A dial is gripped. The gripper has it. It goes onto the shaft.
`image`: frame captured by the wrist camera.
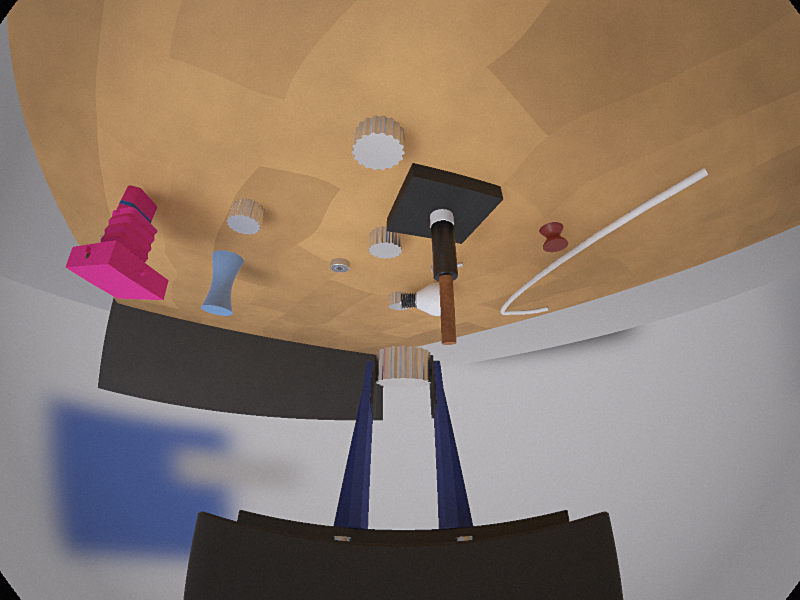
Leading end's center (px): [403, 353]
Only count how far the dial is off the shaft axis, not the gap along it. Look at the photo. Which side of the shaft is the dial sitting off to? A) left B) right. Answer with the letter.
A
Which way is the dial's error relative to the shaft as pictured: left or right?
Left
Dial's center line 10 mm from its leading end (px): [403, 374]
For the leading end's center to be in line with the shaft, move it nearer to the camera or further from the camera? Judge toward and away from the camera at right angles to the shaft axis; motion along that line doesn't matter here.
Further
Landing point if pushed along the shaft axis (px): [403, 336]
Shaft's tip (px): [449, 343]
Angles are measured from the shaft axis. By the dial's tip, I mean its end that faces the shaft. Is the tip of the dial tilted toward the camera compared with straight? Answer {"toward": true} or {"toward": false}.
{"toward": false}
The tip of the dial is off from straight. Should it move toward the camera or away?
toward
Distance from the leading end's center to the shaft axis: 30 mm
